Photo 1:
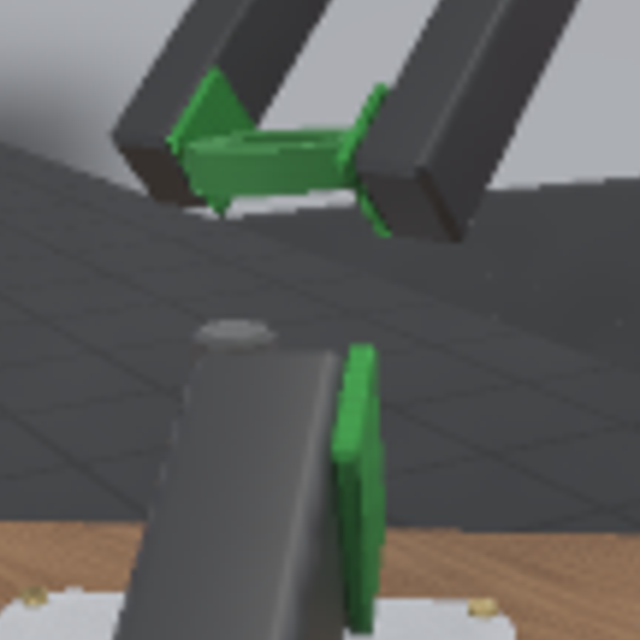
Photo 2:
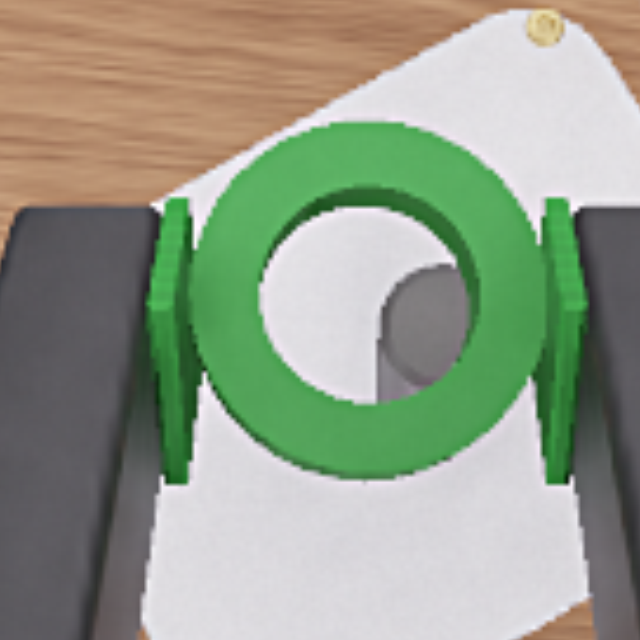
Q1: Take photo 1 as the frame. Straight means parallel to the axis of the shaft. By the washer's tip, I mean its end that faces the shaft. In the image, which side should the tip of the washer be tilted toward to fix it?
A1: Left

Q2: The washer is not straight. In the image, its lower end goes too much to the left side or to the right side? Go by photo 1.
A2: right

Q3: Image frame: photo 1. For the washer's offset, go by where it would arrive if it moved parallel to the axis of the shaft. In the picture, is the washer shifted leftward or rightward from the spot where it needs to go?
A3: It's shifted rightward.

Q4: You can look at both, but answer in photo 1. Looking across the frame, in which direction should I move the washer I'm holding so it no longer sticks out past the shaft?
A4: To the left.

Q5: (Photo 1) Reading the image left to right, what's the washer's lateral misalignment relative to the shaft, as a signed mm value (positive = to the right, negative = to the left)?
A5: +7.7 mm

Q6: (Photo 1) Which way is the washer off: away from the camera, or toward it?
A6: toward
